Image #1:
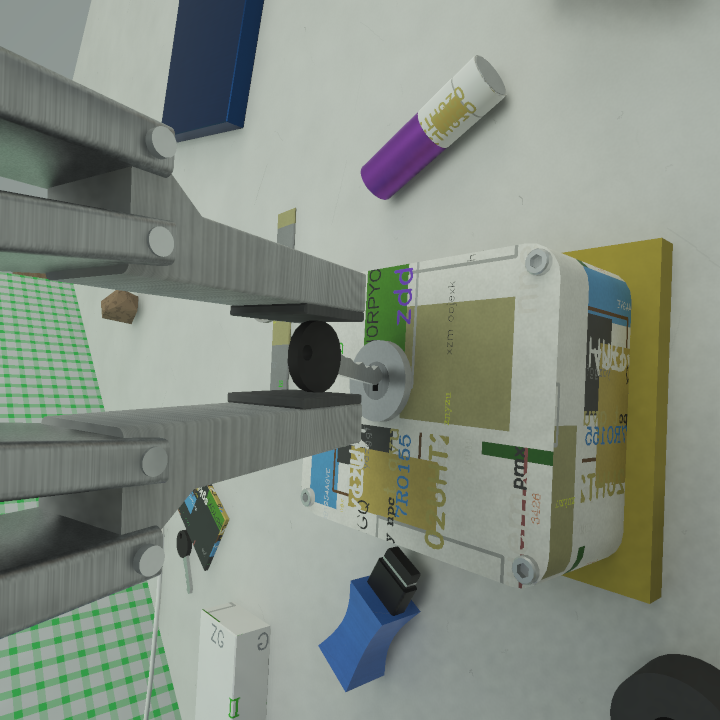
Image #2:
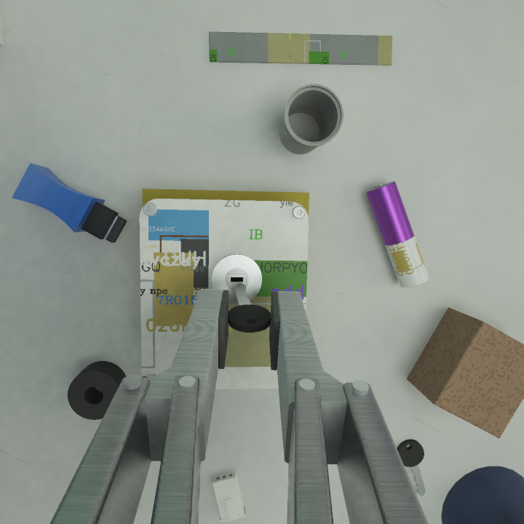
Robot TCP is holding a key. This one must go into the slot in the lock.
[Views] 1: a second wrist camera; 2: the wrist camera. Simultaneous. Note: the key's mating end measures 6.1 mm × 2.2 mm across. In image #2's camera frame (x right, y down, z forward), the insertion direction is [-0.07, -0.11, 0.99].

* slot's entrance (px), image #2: [236, 279]
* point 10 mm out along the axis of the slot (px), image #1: [351, 379]
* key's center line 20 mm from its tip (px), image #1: [343, 365]

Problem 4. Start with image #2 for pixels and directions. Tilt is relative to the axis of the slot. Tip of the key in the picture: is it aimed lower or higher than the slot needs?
higher
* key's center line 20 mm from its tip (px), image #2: [245, 303]
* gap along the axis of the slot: 1 mm

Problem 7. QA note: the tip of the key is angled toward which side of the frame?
Left

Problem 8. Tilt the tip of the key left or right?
Right
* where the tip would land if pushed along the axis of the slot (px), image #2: [239, 284]
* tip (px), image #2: [239, 285]

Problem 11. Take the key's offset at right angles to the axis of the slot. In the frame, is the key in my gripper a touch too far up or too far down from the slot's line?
down

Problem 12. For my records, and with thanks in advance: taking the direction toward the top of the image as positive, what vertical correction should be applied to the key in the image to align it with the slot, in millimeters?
+3 mm
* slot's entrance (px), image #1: [375, 380]
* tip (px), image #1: [379, 376]
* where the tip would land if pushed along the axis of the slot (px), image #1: [381, 376]

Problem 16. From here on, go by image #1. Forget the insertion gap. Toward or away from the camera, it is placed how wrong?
Too much toward the camera
